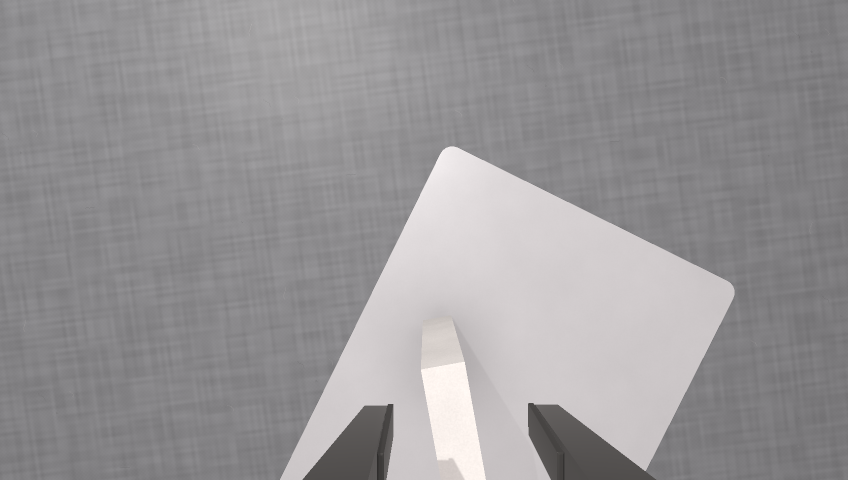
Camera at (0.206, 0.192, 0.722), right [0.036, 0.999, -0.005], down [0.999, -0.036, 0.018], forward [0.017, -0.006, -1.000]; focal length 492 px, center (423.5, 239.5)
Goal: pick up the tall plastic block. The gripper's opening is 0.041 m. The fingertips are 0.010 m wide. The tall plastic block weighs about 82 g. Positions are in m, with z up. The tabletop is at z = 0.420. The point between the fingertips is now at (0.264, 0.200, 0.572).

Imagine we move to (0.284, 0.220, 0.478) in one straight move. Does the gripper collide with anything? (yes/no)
yes

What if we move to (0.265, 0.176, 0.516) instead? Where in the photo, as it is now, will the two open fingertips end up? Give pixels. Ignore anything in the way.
(346, 373) and (444, 372)

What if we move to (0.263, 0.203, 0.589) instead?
(399, 438) and (550, 437)

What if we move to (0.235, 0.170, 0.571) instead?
(291, 327) and (424, 326)

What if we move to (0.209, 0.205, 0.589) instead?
(400, 239) and (552, 238)

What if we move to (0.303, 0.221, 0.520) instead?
(455, 464) and (554, 463)

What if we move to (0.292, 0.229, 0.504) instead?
(471, 421) and (563, 421)

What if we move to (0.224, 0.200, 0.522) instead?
(398, 275) and (499, 274)

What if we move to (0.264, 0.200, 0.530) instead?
(400, 378) and (505, 377)
